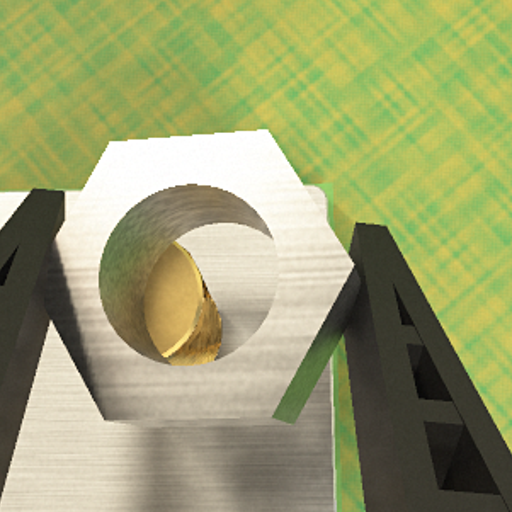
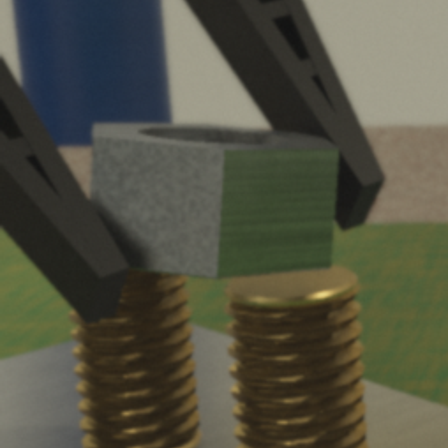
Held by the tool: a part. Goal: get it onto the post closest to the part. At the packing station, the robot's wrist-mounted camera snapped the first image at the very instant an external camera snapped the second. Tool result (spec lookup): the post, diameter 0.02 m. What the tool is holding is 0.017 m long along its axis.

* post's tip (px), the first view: [132, 295]
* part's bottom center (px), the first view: [220, 300]
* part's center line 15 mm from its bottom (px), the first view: [191, 276]
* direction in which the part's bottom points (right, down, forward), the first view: [0.19, 0.19, 0.96]
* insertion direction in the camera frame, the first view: [0.04, 0.18, 0.98]
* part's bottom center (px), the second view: [207, 255]
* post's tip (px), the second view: [291, 280]
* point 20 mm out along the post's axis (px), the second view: [282, 146]
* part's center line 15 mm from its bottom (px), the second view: [213, 149]
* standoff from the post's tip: 6.2 mm
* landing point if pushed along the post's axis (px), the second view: [210, 297]
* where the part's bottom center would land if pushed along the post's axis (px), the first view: [223, 308]
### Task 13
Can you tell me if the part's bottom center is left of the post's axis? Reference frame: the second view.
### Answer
yes
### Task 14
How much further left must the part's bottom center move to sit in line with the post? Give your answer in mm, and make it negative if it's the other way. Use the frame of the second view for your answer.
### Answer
-11.4
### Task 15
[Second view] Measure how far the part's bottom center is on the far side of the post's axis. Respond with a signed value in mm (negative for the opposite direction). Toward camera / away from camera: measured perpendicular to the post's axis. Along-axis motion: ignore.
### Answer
-5.4
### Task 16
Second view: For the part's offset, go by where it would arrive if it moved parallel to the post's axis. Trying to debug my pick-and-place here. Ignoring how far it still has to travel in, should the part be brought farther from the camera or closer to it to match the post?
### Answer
Farther
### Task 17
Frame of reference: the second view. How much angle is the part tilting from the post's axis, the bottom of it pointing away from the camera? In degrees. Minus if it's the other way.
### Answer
-4
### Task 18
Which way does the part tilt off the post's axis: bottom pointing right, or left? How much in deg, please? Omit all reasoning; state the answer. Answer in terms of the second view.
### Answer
left, 7 degrees
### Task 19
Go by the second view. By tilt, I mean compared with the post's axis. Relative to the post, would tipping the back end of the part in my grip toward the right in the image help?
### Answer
No
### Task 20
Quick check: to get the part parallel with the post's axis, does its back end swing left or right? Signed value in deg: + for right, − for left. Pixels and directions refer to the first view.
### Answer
9
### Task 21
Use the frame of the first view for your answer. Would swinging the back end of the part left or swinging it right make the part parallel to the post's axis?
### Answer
right
